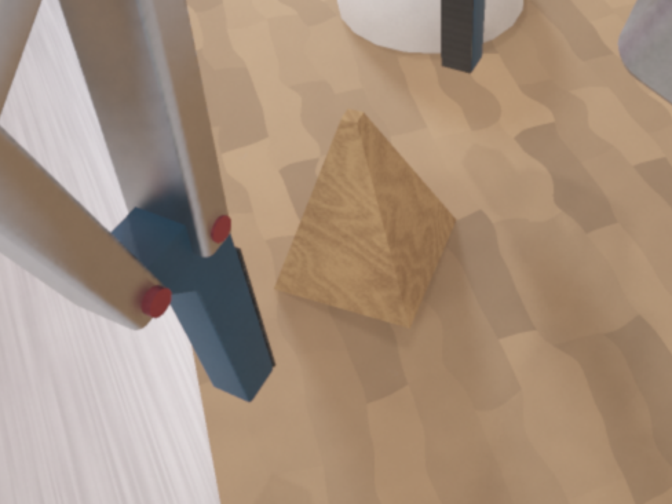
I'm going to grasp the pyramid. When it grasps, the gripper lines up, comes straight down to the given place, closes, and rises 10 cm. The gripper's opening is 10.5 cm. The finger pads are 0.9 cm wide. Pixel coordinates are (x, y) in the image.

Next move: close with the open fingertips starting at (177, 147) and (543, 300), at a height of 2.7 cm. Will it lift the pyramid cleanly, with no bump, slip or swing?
Yes
